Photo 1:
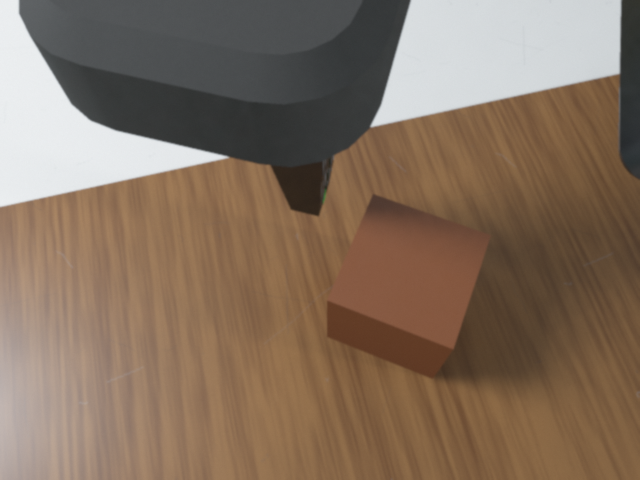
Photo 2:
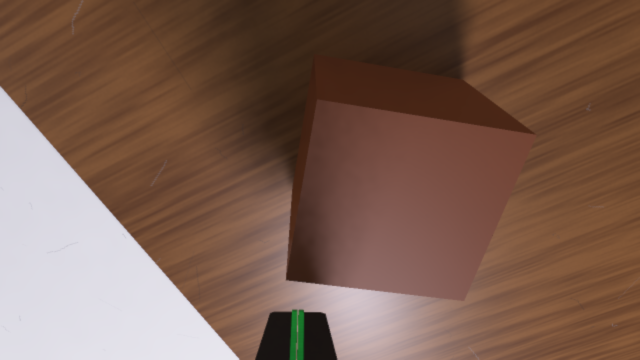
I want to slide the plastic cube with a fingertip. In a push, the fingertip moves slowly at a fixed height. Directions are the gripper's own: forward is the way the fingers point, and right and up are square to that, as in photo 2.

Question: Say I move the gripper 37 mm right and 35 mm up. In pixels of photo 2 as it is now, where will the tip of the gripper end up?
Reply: (446, 226)

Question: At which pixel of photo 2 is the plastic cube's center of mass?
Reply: (384, 169)

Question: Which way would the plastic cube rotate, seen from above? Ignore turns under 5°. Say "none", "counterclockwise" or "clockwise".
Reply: counterclockwise

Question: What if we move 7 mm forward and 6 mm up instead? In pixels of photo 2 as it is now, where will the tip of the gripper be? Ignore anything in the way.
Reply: (298, 288)

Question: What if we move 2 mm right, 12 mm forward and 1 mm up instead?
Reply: (303, 294)

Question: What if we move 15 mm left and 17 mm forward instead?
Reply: (251, 282)

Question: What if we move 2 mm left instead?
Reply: (290, 323)

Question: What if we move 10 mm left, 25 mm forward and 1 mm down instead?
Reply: (271, 268)

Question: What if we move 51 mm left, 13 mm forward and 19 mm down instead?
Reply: (144, 332)

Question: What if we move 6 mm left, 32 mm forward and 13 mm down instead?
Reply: (282, 281)
